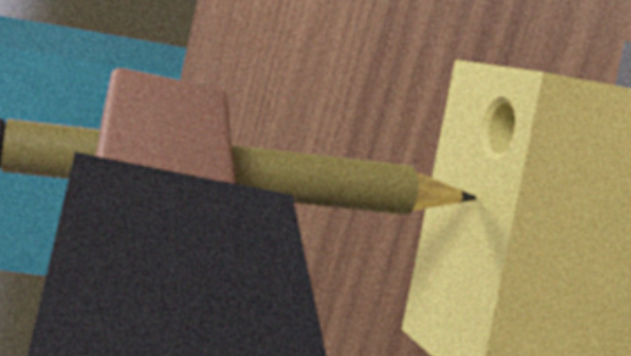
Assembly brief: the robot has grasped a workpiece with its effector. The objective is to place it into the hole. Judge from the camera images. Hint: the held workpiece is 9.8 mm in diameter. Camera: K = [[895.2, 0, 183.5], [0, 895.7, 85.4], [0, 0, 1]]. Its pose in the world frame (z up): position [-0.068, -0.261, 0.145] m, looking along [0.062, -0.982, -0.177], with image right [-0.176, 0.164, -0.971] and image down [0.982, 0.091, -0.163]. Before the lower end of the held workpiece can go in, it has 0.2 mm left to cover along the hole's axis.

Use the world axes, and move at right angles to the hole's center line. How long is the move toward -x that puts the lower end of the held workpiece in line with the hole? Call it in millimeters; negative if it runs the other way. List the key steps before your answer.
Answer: Move toward the bottom of the picture ≈ -14.5 mm, along [1.00, 0.09, 0.00]
Move away from the viewer ≈ -4.0 mm, along [0.09, -1.00, 0.00]
x: -14.5 × 1.0 + -4.0 × 0.09 = -14.9 mm
So: 14.9
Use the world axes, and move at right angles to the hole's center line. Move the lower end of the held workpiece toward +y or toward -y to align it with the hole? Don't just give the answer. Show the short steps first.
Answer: Move toward the bottom of the picture ≈ -14.5 mm, along [1.00, 0.09, 0.00]
Move away from the viewer ≈ -4.0 mm, along [0.09, -1.00, 0.00]
y: -14.5 × 0.09 + -4.0 × -1.0 = 2.7 mm
So: +y
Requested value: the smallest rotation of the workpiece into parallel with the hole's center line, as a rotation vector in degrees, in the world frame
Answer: [-1, -2, 0]
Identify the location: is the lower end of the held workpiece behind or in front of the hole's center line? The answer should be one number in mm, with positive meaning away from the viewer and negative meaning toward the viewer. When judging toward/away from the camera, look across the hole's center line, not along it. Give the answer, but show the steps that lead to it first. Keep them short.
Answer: Leading end at [475, 197], hole at [497, 127]
Gap along the axis ≈ 0.2 mm
Pushed straight in, it lands at [476, 198]
Its miss has a component of 10.4 px away from the viewer
Scale that way ≈ 2.61 px/mm
Offset = 10.4 / 2.61 = 4.0 mm
So: 4.0
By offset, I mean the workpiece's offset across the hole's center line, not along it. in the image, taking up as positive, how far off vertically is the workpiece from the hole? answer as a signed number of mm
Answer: -14.5 mm
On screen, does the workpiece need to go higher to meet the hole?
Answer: Yes
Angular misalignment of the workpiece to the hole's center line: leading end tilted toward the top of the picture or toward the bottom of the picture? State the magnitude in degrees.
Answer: up, 2 degrees
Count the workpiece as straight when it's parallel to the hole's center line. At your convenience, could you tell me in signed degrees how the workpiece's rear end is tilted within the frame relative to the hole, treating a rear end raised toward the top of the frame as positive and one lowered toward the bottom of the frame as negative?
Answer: -2°
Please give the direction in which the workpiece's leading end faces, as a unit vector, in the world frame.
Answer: [-0.04, 0.02, -1.00]
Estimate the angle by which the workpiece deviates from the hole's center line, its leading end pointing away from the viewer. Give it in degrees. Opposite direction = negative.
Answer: -1
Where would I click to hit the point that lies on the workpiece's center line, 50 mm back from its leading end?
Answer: [233, 170]
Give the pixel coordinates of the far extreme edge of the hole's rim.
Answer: [484, 126]
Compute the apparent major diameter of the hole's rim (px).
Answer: 52 px
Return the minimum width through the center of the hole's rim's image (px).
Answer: 27 px
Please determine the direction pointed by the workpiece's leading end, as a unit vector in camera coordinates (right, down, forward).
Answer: [0.98, 0.12, 0.16]
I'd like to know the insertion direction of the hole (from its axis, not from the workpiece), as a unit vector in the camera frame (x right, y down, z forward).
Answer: [0.97, 0.16, 0.18]
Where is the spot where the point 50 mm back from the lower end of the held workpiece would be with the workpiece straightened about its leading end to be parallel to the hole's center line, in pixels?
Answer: [236, 160]
